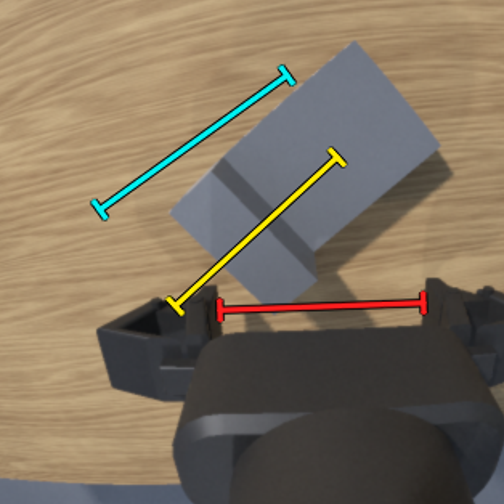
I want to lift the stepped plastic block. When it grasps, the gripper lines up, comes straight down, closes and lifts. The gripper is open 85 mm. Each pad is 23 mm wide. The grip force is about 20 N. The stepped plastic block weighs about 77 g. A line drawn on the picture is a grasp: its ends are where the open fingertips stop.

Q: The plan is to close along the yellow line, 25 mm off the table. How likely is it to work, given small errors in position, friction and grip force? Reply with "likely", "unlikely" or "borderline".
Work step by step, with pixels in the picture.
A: Open fingertips: (175, 306) and (337, 157)
Way in: clear.
The fingers overlap it by 15 mm from their tips.
Width at the pads: 20 mm
Once gripped, the pads press on it head-on.
Weight: about 77 g
Center of mass: (291, 186), 22 mm horizontally from the middle of where it's gripped
The pads can hold that.
Answer: likely
